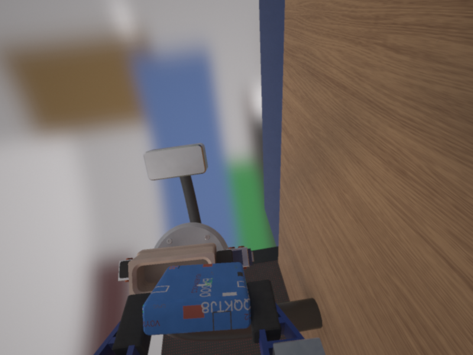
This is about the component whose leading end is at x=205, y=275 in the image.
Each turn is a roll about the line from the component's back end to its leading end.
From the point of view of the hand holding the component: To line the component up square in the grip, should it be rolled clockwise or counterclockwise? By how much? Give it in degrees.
2.7° counterclockwise
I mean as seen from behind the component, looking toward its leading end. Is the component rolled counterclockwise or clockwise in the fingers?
clockwise
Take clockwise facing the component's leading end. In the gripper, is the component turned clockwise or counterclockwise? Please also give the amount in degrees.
2.7° counterclockwise
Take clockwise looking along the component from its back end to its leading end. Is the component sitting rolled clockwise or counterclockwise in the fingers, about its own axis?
clockwise
